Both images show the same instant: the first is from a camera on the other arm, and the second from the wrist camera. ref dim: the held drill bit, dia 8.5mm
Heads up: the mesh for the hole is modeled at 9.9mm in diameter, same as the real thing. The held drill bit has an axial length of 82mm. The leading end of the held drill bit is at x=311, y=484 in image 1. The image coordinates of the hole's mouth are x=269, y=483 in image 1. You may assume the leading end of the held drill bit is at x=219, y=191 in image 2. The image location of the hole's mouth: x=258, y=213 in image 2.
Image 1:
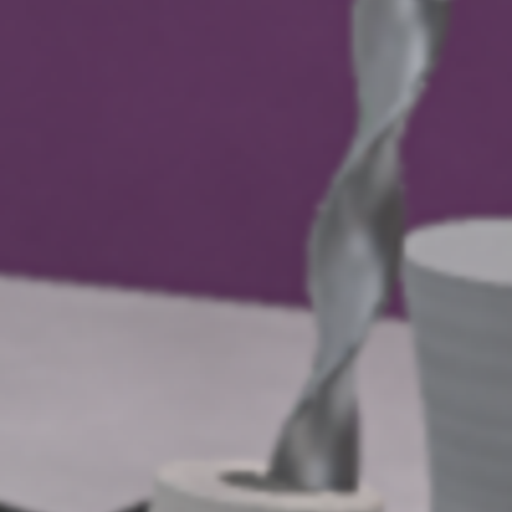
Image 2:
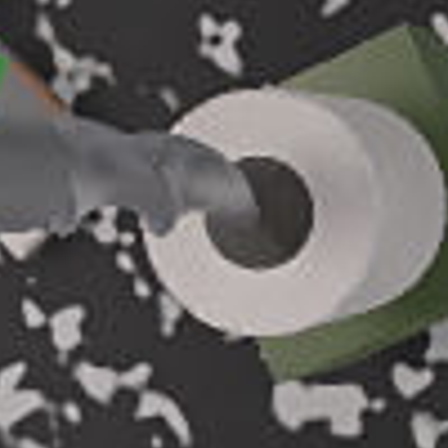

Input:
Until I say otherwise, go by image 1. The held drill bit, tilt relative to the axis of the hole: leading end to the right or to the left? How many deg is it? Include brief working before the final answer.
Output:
Leading end at x=311, y=484
30 mm back along its center line: x=373, y=163
If it were straight, that would be at x=357, y=160
The difference has a component of 16.1 px to the right
At about 11.24 px/mm, that's 16.1 / 11.24 = 1.4 mm
Its back end leans asin(1.4 / 30) = 3° that way, so its leading end points to the left
Answer: 3° left
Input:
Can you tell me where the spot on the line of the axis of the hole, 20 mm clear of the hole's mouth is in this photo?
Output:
x=299, y=269
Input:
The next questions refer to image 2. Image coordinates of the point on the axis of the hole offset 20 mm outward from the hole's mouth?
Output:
x=192, y=219
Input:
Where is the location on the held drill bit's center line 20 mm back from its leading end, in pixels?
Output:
x=142, y=183
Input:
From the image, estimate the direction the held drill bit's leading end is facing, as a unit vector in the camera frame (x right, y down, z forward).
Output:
[0.30, 0.01, 0.96]
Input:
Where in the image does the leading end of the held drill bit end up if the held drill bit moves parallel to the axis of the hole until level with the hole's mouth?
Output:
x=220, y=190
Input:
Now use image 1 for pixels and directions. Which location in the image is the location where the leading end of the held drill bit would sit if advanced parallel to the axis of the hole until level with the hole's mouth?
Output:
x=311, y=488
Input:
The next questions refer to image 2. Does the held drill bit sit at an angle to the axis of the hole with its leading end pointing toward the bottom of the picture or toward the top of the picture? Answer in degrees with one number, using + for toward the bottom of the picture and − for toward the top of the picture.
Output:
3
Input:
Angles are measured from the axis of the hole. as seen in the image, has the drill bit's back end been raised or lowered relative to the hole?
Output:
it's been raised.
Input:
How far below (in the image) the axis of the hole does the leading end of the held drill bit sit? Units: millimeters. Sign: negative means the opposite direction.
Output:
-2.1
